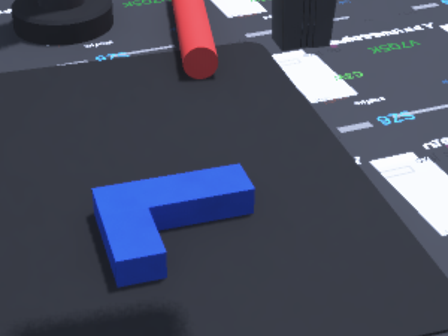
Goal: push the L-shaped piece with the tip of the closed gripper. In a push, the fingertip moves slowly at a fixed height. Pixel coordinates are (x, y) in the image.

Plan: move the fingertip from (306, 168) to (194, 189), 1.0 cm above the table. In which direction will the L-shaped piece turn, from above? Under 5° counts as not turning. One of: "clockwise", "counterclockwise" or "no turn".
counterclockwise
